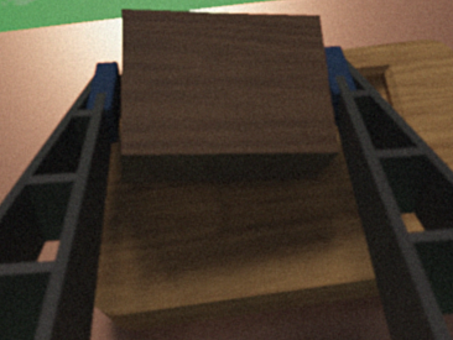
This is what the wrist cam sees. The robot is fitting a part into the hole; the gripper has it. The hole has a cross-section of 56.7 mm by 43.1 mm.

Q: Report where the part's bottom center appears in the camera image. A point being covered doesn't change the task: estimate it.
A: (217, 112)

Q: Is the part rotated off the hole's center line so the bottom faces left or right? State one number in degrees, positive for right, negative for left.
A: -10.4

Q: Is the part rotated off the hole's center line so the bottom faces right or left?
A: left

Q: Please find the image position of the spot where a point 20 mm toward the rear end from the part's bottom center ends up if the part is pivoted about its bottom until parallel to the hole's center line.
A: (213, 79)

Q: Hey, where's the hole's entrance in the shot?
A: (309, 143)

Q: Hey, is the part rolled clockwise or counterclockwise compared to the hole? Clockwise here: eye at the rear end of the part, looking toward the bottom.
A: clockwise

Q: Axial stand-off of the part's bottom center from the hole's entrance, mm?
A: 8 mm

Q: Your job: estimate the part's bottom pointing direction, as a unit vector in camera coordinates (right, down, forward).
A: [-0.18, 0.39, 0.90]

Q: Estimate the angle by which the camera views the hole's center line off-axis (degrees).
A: 24.2°

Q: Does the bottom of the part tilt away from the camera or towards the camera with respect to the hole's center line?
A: away

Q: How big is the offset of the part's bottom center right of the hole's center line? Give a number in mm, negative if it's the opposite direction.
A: -28

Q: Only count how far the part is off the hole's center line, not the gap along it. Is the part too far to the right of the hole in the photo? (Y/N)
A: N

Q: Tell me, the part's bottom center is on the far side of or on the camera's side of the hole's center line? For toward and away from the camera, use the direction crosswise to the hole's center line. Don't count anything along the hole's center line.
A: far side
